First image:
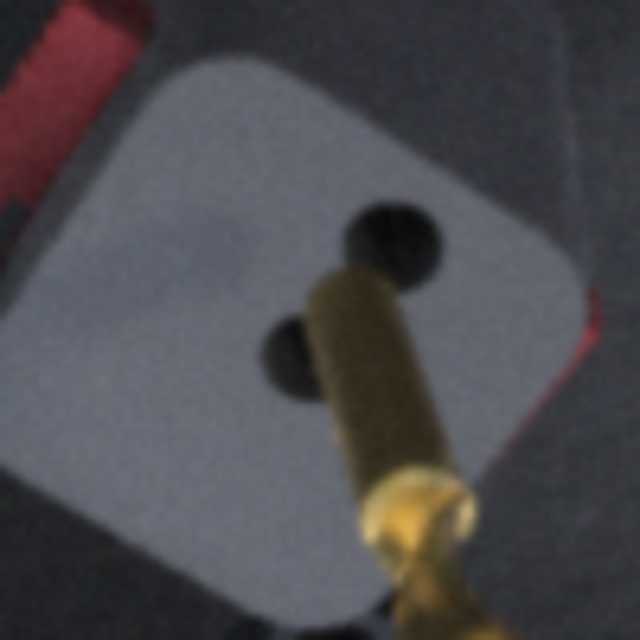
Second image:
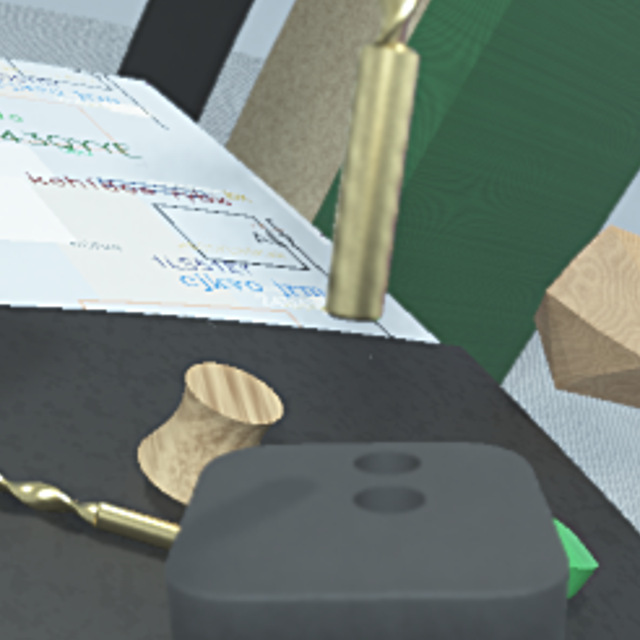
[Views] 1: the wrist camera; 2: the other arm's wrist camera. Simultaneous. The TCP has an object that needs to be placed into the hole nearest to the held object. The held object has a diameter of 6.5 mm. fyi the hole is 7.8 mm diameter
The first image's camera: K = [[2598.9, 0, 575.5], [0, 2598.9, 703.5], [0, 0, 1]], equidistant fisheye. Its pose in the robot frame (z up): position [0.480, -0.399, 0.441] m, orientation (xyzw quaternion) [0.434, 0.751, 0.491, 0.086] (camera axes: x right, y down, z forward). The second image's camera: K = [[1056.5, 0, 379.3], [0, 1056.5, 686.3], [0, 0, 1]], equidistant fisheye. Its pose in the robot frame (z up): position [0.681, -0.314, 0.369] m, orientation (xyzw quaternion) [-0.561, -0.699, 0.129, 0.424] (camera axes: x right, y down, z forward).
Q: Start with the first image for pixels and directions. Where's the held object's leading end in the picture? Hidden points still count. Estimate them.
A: (350, 305)

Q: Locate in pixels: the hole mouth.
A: (392, 248)

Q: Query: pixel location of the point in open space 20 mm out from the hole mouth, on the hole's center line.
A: (385, 364)

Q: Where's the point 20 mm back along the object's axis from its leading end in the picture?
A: (392, 439)

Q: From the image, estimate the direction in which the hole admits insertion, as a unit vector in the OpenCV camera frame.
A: [-0.04, -0.55, 0.83]

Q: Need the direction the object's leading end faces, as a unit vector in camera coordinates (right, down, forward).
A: [-0.21, -0.54, 0.81]

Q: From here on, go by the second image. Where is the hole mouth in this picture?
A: (387, 462)

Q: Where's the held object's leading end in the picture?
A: (352, 318)

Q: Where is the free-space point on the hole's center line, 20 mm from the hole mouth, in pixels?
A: (386, 292)

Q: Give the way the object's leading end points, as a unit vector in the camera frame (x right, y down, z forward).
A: [-0.13, 0.88, 0.45]

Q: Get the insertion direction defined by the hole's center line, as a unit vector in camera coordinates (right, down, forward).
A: [0.01, 0.84, 0.54]

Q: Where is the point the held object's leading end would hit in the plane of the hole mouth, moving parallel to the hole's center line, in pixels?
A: (354, 460)

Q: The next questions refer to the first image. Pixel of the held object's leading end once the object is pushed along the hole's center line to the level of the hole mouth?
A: (359, 211)

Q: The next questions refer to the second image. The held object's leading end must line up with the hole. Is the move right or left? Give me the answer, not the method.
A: Right

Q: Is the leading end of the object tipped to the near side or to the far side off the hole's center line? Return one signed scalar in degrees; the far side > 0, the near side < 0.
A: -5

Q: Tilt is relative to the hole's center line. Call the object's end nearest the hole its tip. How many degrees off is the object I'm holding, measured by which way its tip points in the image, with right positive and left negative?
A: -8°

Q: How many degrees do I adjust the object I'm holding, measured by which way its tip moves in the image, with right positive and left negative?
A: 8°
